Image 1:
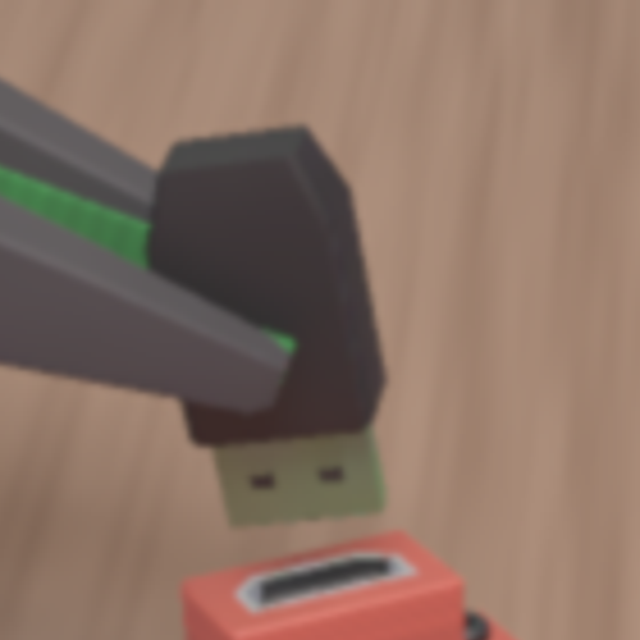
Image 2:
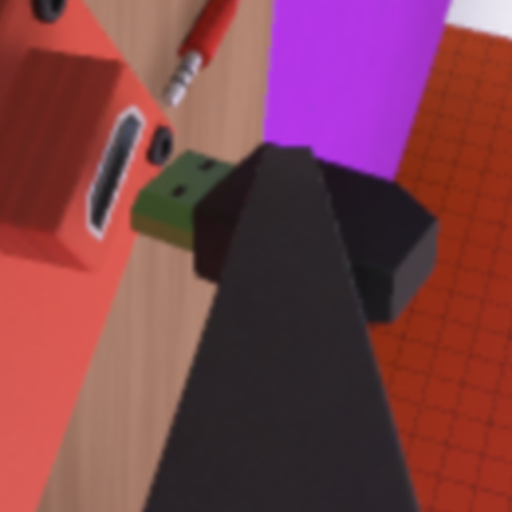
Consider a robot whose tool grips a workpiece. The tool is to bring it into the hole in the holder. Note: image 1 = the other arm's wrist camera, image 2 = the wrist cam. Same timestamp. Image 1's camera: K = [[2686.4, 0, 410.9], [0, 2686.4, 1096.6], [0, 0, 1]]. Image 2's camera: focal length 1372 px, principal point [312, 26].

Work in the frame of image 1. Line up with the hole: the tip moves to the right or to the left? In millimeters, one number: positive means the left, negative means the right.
-1
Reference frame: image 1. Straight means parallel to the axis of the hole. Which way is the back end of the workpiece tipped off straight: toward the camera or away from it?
The back end is tipped toward the camera.
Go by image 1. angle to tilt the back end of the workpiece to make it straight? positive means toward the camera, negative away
-3°
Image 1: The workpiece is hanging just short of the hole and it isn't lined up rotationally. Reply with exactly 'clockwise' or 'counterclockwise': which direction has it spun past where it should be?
clockwise
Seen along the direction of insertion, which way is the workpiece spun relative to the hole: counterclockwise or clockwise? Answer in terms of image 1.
It's spun clockwise.
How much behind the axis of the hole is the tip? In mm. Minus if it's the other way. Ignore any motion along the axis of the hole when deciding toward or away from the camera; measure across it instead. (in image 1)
-1
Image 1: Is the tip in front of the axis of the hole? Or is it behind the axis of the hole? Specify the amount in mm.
1 mm in front
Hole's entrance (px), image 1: [321, 578]
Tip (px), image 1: [310, 510]
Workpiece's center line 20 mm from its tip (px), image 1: [264, 295]
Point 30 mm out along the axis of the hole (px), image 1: [299, 247]
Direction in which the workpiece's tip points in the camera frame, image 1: [0.17, 0.77, 0.62]
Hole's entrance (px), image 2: [113, 168]
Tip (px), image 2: [163, 183]
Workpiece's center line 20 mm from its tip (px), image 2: [312, 235]
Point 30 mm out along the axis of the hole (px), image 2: [349, 210]
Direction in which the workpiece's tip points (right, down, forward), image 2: [-0.88, -0.24, 0.41]
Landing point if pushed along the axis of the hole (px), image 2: [112, 174]
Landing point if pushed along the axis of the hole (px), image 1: [315, 581]
